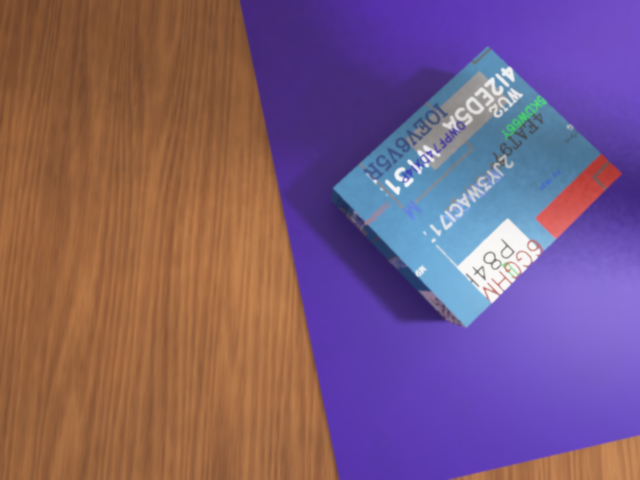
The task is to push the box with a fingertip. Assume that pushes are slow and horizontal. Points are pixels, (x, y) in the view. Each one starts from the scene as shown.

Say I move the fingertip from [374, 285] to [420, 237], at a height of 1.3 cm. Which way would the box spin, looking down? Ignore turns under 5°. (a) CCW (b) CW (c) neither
c

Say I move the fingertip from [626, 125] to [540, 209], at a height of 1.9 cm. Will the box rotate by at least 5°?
Yes.

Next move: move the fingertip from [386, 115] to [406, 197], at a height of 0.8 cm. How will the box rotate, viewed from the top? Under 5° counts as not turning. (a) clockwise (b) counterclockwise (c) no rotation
b

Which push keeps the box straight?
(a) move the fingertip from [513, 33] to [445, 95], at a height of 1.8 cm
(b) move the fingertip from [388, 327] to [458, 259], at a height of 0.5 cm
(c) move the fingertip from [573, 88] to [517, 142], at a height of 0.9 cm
(c)

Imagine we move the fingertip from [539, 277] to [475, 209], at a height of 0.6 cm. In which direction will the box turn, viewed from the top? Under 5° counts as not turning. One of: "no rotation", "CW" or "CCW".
no rotation
